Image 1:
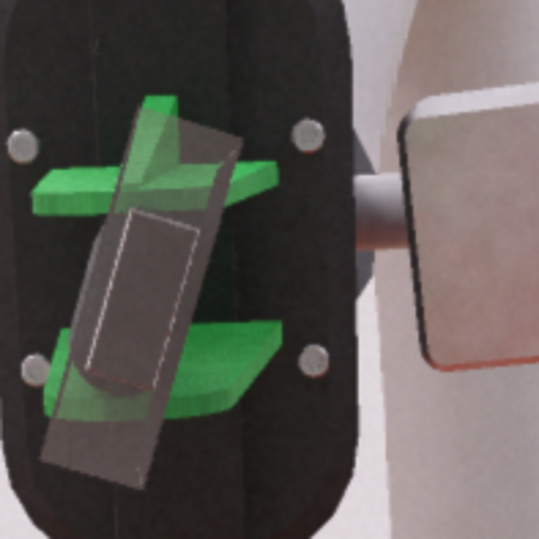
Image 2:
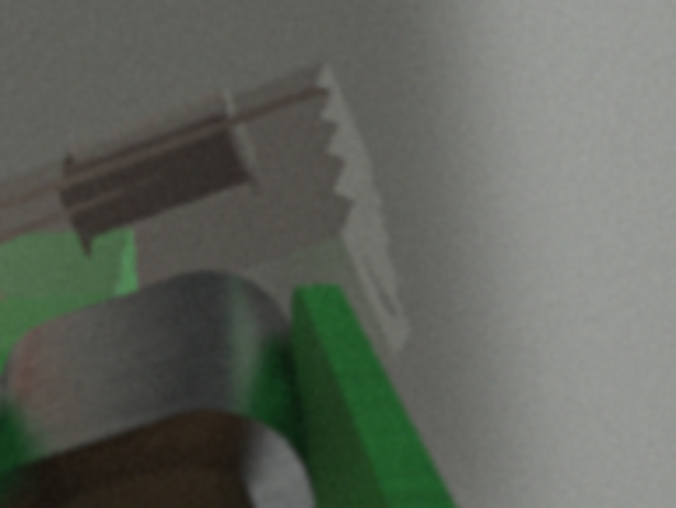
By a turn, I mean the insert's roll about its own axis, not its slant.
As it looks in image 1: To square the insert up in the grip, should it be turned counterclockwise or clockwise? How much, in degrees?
counterclockwise, 18.8°
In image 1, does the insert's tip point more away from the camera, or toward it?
toward
